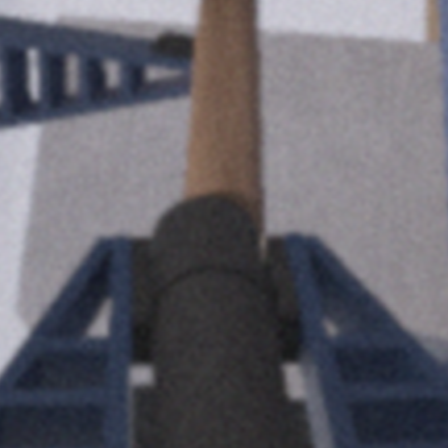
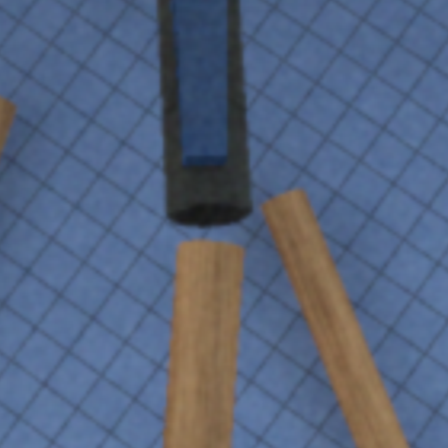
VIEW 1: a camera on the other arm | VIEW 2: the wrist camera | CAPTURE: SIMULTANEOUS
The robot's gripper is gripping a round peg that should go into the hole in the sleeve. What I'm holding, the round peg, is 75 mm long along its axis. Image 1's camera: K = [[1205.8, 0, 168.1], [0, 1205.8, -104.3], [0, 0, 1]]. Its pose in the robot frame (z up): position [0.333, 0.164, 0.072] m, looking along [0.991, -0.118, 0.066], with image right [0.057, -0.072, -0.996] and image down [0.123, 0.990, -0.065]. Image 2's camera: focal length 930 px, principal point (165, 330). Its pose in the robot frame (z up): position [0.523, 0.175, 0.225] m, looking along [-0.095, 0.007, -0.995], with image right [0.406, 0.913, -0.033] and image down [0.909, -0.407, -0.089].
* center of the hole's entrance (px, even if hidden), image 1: (204, 243)
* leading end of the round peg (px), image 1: (223, 225)
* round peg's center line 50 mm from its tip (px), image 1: (227, 46)
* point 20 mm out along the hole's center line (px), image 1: (197, 170)
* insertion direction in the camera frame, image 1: [0.02, 0.25, -0.97]
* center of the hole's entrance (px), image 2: (209, 215)
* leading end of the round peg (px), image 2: (210, 247)
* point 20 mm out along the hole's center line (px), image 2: (215, 333)
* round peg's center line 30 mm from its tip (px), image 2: (198, 427)
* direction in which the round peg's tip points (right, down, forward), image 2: [0.07, -0.99, 0.12]
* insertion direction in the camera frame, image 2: [-0.04, -0.98, 0.19]
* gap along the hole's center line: 4.8 mm
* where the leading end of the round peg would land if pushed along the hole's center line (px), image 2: (209, 220)
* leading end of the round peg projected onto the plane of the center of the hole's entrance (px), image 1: (226, 244)
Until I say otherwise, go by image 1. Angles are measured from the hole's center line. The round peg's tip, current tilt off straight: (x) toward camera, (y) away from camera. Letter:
y
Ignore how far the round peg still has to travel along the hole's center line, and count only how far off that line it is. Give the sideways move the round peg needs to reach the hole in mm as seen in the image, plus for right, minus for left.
-2.7 mm
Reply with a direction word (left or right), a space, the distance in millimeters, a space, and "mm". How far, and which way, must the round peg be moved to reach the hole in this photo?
left 2.7 mm
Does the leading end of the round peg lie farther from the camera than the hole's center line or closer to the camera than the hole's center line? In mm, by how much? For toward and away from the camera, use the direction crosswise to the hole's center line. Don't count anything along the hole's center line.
farther, 0.5 mm
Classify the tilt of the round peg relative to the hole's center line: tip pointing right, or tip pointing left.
left
